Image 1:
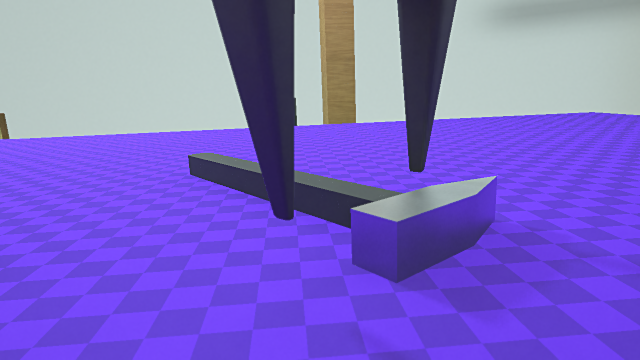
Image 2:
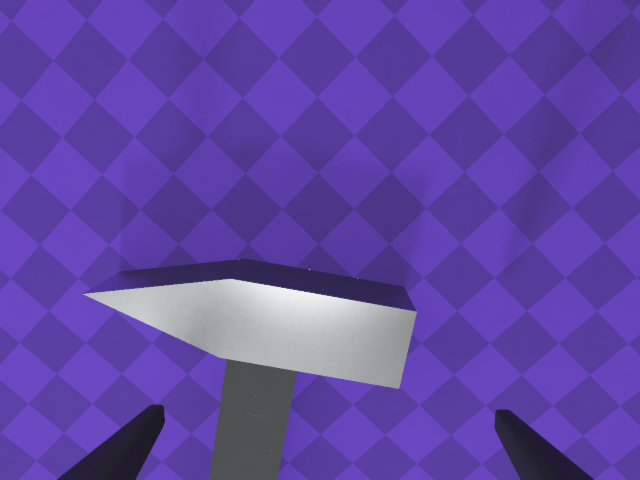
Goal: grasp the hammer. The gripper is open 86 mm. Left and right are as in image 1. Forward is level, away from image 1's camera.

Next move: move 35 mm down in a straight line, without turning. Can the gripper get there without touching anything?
No.
